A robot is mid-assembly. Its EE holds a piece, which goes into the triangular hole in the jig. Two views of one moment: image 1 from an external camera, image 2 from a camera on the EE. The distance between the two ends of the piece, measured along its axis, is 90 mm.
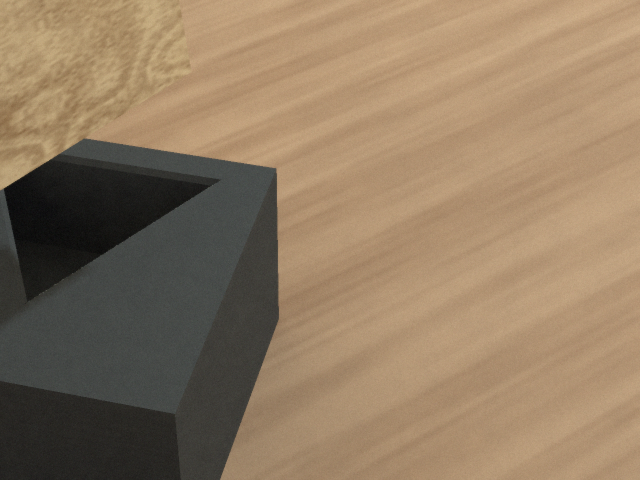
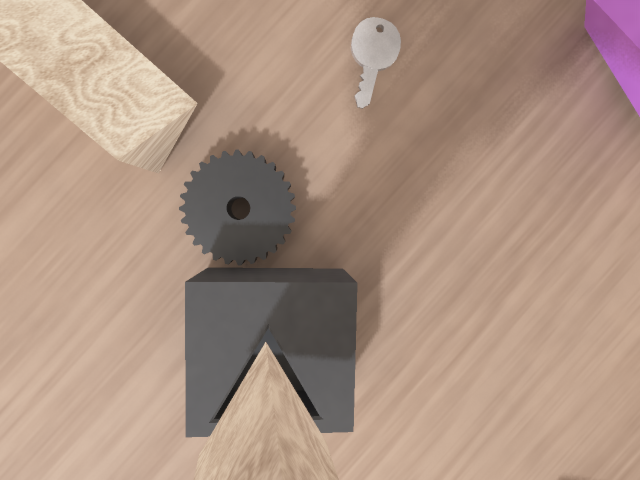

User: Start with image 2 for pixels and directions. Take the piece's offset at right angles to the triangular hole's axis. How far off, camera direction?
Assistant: 4.1 mm too close to the camera.
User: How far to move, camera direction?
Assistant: 4.1 mm away from the camera.
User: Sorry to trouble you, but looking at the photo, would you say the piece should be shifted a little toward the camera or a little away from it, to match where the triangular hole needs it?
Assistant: away
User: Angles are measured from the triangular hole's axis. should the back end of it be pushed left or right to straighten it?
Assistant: left
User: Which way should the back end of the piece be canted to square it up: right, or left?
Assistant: It should be canted left.
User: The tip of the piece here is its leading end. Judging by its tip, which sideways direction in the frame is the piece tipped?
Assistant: Left
